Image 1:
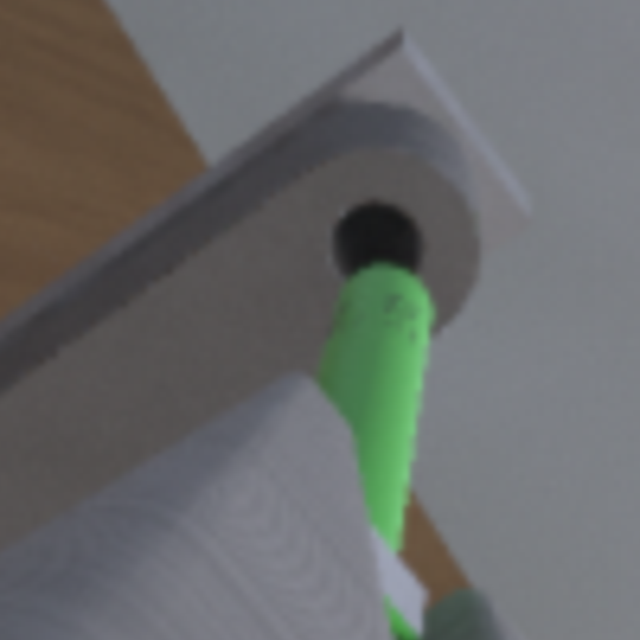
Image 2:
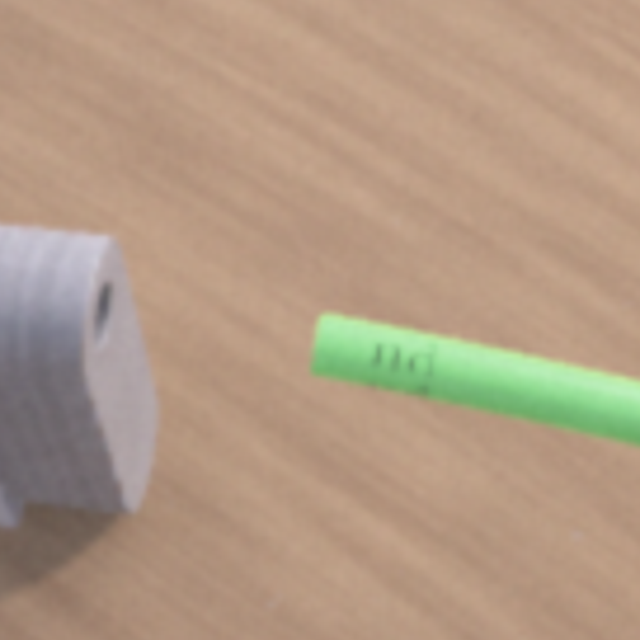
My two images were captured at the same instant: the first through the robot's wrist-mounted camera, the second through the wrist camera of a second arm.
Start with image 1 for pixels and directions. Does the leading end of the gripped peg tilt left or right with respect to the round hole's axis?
Right

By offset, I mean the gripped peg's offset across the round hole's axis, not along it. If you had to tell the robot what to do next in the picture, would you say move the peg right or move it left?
I'd say move it left.

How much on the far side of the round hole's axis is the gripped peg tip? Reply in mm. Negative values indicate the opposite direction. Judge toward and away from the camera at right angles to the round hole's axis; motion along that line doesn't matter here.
-3

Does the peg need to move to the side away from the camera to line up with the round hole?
Yes
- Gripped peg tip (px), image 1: [384, 311]
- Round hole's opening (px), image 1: [374, 247]
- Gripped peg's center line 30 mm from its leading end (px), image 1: [359, 429]
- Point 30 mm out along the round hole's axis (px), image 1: [368, 340]
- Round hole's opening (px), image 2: [103, 316]
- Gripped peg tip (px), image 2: [317, 345]
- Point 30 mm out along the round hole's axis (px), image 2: [318, 345]
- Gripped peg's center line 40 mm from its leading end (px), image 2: [610, 408]
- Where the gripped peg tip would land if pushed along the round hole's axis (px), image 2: [98, 315]
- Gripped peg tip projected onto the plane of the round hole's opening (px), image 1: [388, 222]
